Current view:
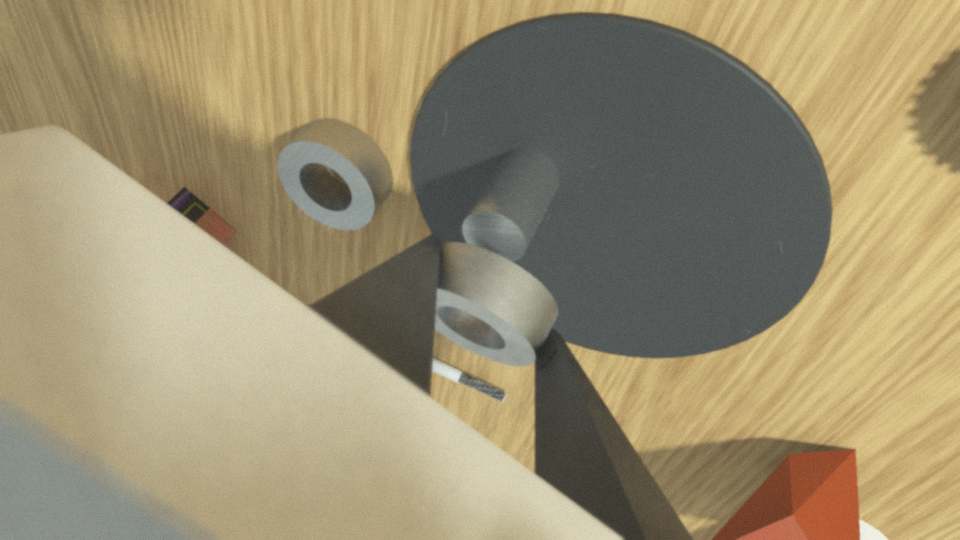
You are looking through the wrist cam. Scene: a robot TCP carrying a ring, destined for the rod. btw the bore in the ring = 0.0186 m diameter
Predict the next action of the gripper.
Swing the ring's rear end 17° toward the viewer, pivoting on its leading end. Move the ring 5.8 mm to the left and 1.5 mm toward the viewer. Then slide it straight on.
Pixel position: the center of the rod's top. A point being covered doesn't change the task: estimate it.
[493, 237]
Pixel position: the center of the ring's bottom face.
[495, 284]
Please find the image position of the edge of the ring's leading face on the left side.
[434, 250]
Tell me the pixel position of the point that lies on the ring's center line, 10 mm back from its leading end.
[476, 317]
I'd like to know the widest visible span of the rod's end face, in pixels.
68 px
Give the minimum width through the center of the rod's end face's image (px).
46 px
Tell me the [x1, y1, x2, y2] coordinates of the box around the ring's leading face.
[434, 241, 558, 322]
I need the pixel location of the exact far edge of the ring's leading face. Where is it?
[482, 304]
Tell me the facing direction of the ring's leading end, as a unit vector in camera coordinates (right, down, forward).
[0.46, -0.80, 0.38]
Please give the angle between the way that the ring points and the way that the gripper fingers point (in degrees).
52°
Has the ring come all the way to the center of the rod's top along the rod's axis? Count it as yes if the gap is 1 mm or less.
No
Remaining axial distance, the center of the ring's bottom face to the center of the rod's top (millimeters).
11.9 mm
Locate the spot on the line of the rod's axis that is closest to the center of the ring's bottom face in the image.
[476, 269]
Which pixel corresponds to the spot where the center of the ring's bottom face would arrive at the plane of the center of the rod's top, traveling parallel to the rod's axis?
[511, 252]
